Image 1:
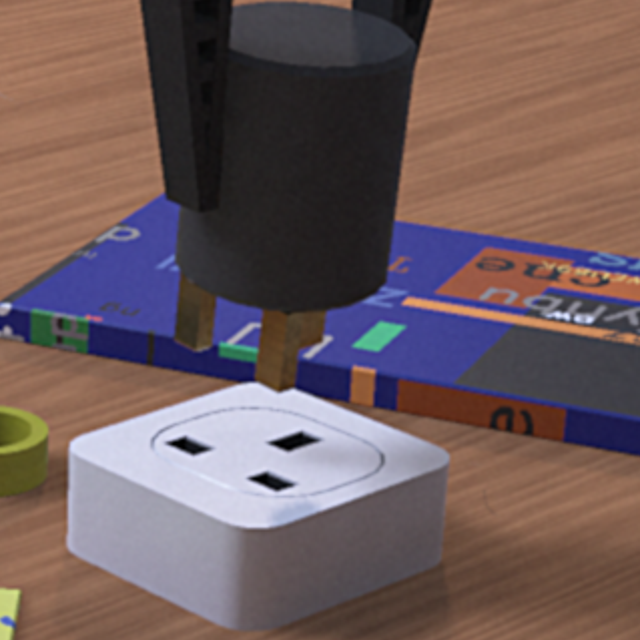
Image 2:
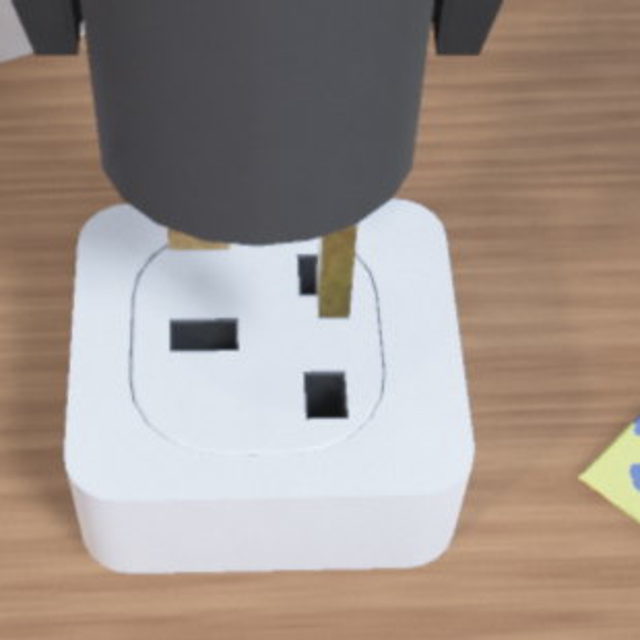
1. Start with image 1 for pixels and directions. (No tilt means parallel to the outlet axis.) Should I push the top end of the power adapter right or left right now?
Left

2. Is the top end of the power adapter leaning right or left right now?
Right

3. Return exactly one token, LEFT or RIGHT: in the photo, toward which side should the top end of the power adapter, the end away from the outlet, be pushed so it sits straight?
LEFT

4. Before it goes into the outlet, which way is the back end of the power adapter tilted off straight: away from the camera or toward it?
The back end is tilted 3° toward the camera.

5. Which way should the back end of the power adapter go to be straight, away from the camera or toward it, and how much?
Away from the camera, 3 degrees.

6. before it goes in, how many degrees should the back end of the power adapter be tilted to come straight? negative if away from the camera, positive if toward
-3°
